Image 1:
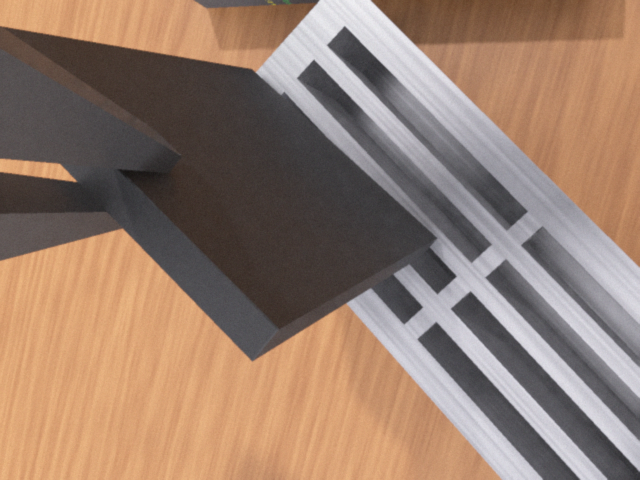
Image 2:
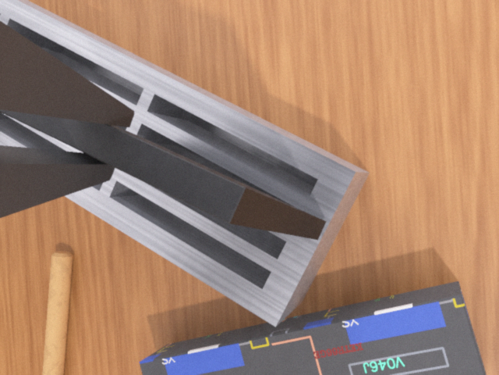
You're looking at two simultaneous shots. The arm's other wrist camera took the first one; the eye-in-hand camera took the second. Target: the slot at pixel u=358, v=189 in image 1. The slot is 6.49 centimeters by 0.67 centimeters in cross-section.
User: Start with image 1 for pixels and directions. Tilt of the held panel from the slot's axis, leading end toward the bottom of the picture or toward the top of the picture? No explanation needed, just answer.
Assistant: Up
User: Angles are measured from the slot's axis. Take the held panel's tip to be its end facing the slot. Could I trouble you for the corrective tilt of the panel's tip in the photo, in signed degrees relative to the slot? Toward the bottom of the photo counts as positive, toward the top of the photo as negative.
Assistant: +8°
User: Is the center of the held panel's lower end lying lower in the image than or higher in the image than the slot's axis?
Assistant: Higher
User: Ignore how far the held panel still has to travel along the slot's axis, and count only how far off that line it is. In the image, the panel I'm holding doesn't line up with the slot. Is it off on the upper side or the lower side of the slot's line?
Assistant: upper
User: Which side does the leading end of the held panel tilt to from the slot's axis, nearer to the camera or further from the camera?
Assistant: Nearer
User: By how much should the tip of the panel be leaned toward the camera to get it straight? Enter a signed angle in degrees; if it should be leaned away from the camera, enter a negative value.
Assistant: -3°
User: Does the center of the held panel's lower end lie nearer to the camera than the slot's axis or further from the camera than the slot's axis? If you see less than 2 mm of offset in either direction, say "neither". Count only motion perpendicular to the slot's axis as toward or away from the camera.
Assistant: Further
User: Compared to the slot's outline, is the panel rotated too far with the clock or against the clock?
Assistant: against
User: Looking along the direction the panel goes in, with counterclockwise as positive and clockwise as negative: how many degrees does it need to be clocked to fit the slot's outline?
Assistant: -4°
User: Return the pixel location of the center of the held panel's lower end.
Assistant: [334, 160]
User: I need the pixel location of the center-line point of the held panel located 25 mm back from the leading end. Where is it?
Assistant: [291, 164]
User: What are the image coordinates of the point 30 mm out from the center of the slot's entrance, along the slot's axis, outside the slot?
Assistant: [320, 183]
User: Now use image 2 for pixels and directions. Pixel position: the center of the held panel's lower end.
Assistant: [233, 189]
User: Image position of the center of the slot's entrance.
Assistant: [213, 173]
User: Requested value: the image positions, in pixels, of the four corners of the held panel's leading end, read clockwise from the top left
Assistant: [157, 144], [326, 221], [318, 240], [149, 160]
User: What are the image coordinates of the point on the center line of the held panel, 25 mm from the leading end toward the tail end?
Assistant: [205, 179]
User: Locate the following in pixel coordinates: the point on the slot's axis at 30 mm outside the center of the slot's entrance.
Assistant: [173, 173]
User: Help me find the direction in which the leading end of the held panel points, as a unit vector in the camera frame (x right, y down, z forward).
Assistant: [0.28, 0.12, 0.95]
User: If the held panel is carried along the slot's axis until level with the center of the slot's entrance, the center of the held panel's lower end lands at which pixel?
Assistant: [235, 189]
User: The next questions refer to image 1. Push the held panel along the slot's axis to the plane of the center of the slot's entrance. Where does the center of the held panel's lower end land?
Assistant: [337, 161]
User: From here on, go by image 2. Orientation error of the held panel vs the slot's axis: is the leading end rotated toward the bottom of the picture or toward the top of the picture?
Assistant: Down
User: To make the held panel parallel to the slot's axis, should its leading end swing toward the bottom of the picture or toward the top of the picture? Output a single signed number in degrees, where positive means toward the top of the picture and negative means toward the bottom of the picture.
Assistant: 8
